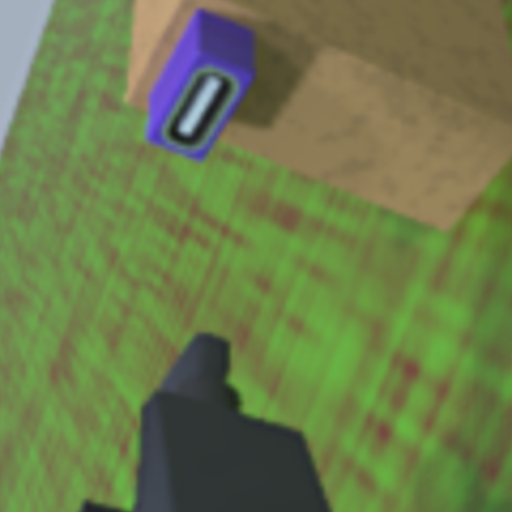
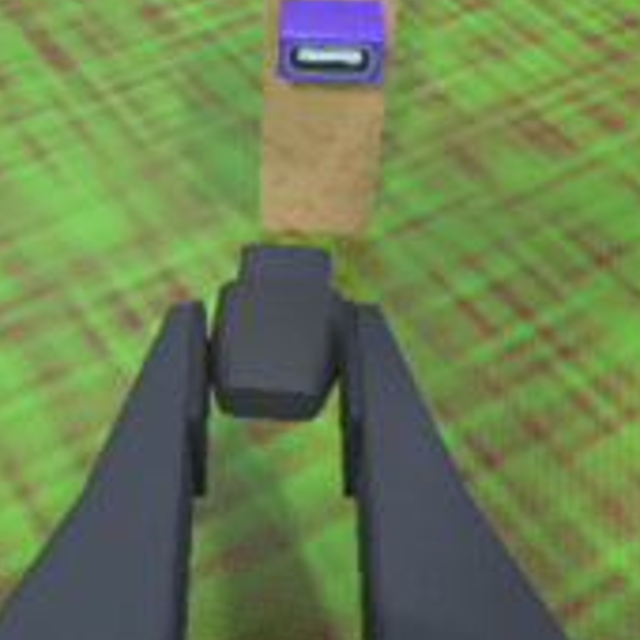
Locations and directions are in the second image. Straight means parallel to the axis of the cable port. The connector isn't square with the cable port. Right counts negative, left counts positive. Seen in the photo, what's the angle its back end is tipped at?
3°
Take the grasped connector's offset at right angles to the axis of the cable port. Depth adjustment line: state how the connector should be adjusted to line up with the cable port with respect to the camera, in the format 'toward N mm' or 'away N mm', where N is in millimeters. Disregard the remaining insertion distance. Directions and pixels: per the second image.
toward 3 mm
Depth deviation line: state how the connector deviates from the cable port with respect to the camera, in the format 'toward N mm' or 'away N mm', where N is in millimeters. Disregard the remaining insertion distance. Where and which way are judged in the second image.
away 3 mm
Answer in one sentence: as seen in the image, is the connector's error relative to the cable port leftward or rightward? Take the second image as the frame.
Its error is leftward.
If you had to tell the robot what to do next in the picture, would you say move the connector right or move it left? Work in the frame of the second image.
I'd say move it right.
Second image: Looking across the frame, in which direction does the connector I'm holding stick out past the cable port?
To the left.
